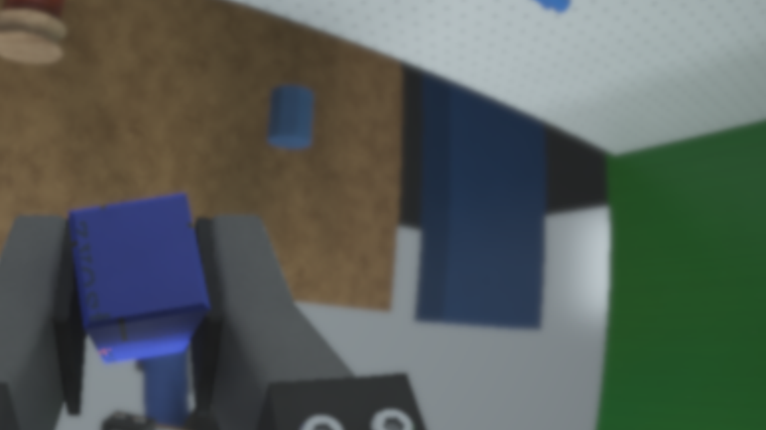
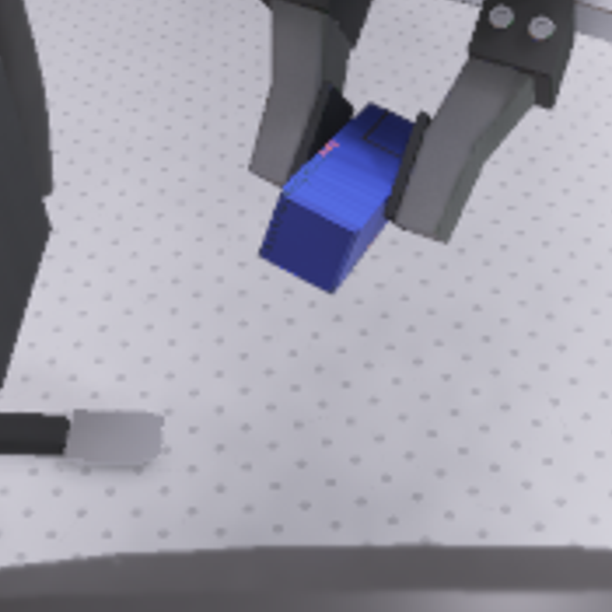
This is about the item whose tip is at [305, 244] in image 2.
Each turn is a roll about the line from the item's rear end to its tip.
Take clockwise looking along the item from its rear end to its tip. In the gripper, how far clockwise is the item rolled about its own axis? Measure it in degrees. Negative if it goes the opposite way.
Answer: -9

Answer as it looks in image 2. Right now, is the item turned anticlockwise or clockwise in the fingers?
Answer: Clockwise

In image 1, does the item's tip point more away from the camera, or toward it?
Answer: Away
